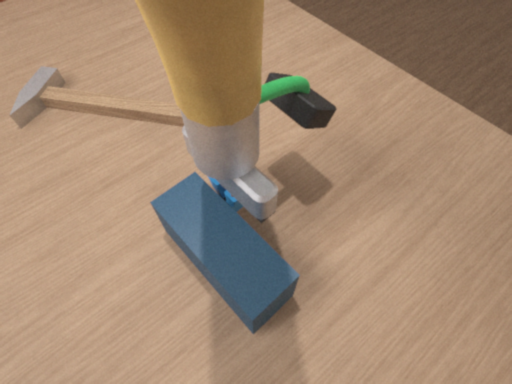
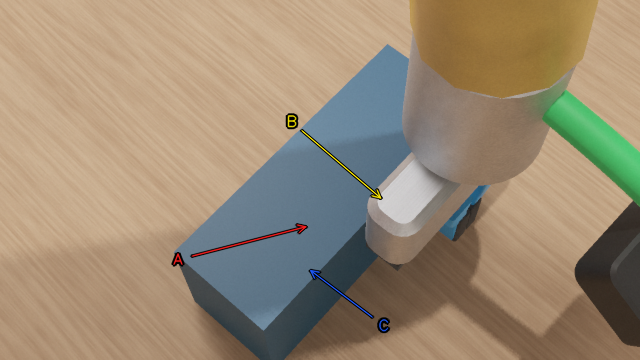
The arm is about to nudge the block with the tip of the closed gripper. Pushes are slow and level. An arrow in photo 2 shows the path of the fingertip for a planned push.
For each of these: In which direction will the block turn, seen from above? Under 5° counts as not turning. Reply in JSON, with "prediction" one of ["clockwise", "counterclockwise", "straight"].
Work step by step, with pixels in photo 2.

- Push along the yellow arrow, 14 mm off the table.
Center of mass: [330, 206]
Path: [301, 130] to [380, 197]
Looking along the push, its line passes 28 mm left of the center of mass.
Pushing on the left turns it clockwise.
Answer: {"prediction": "clockwise"}
